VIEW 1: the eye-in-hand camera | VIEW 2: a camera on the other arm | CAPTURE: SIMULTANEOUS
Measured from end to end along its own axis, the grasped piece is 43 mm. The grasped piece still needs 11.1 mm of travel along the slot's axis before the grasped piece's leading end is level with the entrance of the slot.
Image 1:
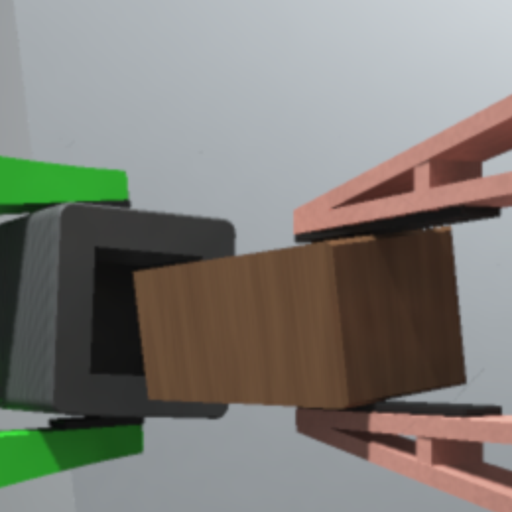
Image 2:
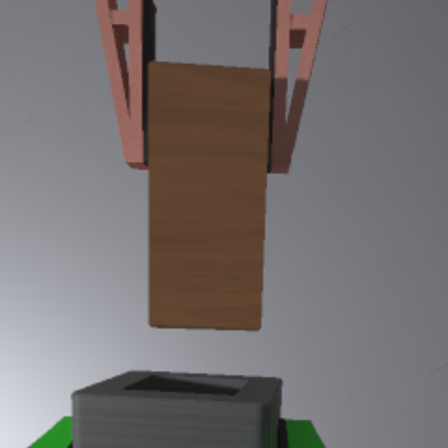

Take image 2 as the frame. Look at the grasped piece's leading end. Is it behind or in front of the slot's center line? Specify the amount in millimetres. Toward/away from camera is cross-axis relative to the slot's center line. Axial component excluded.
1 mm behind

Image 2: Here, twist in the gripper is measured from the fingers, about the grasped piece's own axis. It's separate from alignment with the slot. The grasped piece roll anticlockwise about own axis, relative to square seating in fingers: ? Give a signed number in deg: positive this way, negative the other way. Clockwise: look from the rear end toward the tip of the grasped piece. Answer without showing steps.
6.7

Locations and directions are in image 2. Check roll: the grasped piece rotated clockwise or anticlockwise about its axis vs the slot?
Anticlockwise

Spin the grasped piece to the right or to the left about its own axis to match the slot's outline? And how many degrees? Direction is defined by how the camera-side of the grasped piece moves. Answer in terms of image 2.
10.5° left

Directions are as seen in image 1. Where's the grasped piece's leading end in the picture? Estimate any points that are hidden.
(192, 327)

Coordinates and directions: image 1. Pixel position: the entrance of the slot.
(147, 313)

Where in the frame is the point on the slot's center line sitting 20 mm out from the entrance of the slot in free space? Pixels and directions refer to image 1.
(218, 307)

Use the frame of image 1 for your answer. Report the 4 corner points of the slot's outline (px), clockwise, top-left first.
(94, 246), (202, 256), (197, 378), (89, 373)

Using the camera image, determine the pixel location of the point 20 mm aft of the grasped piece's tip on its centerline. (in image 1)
(275, 322)

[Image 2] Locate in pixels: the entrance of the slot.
(189, 384)

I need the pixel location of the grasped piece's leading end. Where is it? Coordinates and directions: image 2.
(205, 327)

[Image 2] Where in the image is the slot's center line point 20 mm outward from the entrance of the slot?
(191, 279)

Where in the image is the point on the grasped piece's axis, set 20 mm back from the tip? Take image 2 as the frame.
(207, 220)

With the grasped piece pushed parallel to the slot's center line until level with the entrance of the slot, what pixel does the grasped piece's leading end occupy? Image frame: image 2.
(204, 383)

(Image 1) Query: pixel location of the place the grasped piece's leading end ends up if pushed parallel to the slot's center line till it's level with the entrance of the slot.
(154, 330)

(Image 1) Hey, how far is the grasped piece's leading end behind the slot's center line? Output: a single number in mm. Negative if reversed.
1
